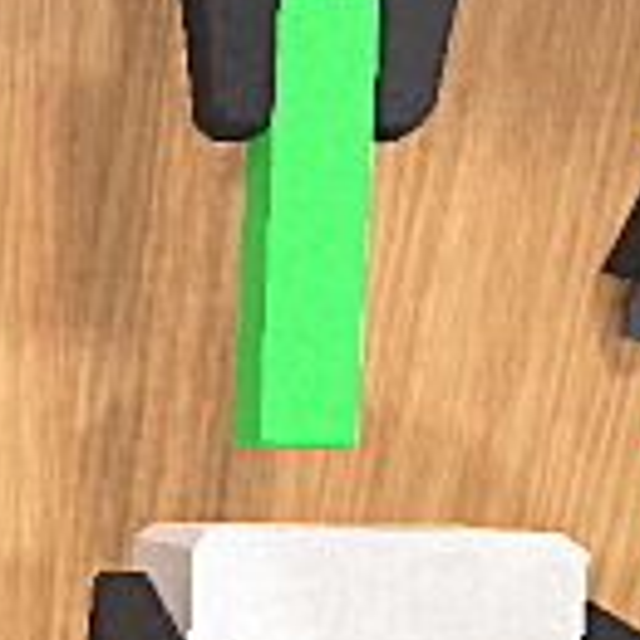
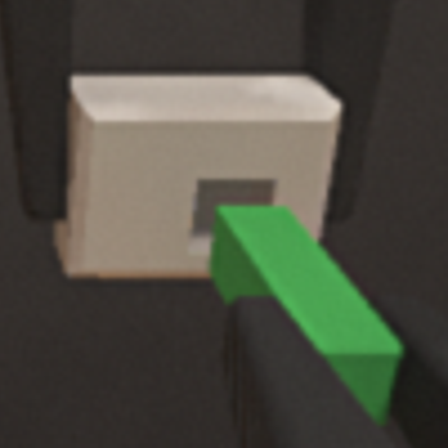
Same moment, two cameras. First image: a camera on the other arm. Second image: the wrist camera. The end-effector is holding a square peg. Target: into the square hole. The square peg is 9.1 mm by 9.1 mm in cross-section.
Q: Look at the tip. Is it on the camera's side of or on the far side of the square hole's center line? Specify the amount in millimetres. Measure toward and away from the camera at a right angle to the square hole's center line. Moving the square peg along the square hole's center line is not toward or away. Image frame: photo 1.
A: 0.0 mm
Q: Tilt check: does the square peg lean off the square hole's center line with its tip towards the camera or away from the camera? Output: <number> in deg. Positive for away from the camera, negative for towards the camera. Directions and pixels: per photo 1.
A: 0.0
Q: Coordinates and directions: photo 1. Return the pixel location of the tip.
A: (292, 448)
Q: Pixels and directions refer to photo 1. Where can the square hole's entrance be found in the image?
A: (288, 526)
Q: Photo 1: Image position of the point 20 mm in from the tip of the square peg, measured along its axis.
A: (302, 238)
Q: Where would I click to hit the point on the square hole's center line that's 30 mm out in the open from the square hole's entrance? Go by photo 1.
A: (303, 211)
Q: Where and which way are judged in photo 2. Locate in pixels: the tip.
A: (245, 237)
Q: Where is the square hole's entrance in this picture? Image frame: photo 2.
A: (231, 216)
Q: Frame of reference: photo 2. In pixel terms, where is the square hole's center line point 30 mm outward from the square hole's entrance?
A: (295, 308)
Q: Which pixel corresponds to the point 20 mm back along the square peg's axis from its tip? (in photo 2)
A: (289, 299)
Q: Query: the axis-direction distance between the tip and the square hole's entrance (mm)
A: 7.5
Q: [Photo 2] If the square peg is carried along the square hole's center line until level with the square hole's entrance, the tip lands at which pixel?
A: (231, 216)
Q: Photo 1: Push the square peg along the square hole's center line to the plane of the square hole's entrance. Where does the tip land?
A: (288, 526)
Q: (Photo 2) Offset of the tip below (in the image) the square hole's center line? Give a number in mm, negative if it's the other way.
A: 0.0
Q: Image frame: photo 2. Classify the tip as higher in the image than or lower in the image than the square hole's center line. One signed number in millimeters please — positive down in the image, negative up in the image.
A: 0.0
